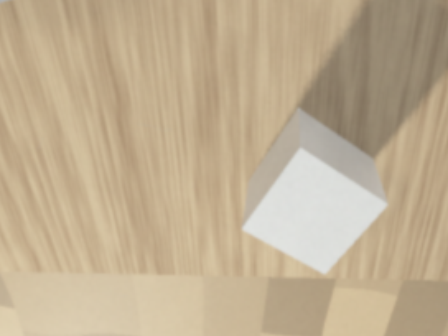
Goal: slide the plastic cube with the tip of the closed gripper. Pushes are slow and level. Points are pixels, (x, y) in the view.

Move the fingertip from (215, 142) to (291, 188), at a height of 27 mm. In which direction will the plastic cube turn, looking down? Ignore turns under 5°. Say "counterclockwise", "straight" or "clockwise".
straight
